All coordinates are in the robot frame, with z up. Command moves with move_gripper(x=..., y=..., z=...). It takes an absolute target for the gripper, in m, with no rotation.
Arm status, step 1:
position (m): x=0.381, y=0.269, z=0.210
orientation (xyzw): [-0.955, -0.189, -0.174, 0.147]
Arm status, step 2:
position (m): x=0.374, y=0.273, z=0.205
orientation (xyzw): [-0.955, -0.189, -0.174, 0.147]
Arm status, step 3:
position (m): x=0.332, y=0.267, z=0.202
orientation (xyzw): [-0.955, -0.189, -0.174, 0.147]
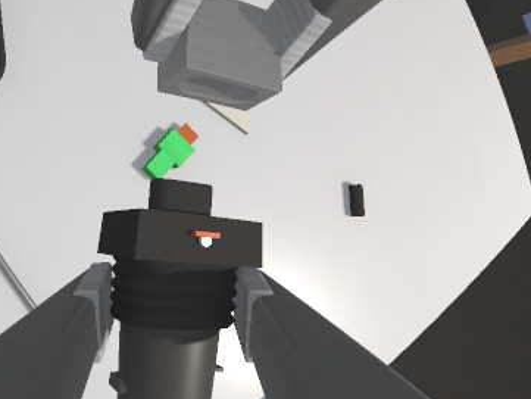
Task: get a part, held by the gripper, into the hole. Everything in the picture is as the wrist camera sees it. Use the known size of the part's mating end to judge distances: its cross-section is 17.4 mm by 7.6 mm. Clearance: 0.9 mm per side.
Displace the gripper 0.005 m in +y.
move_gripper(x=0.332, y=0.272, z=0.202)
